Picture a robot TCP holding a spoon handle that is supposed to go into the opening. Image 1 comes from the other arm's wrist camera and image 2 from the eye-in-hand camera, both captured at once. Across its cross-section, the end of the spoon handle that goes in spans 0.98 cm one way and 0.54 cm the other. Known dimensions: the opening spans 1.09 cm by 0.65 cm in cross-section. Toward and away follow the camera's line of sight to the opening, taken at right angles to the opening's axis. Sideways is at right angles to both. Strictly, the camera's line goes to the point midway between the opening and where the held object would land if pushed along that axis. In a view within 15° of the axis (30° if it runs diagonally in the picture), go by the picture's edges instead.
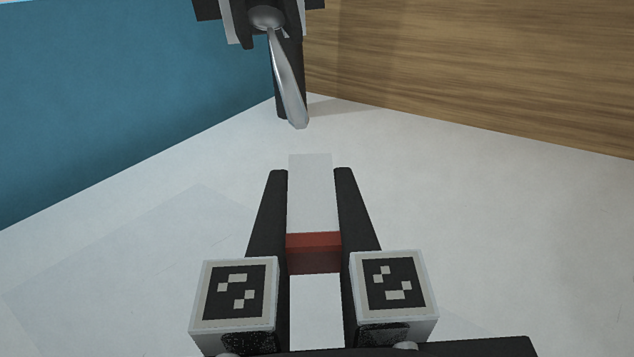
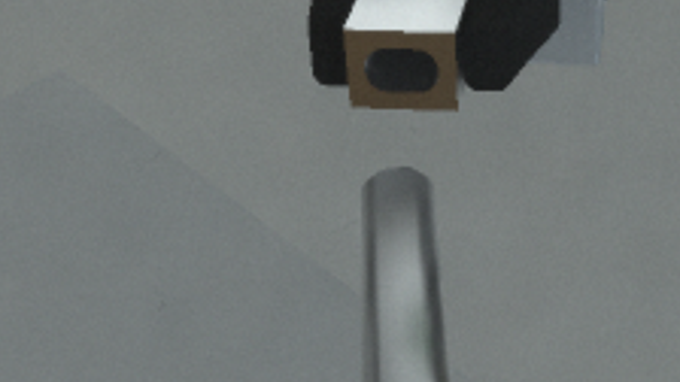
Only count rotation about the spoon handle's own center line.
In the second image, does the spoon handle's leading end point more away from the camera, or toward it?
away

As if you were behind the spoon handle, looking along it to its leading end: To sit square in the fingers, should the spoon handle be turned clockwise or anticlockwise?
clockwise
